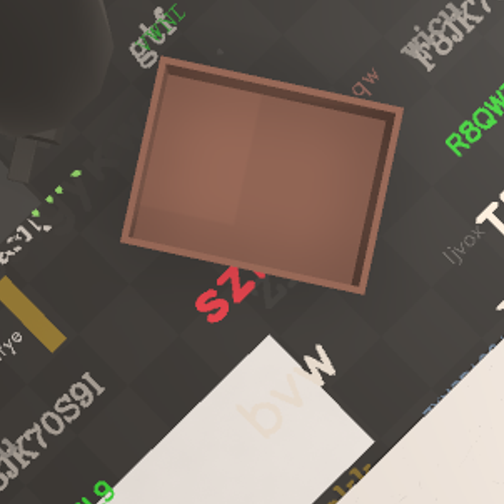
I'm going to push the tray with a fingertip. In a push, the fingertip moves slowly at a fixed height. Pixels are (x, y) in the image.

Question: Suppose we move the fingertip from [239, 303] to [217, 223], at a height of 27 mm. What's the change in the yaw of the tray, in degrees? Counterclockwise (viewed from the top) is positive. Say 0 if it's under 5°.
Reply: -16
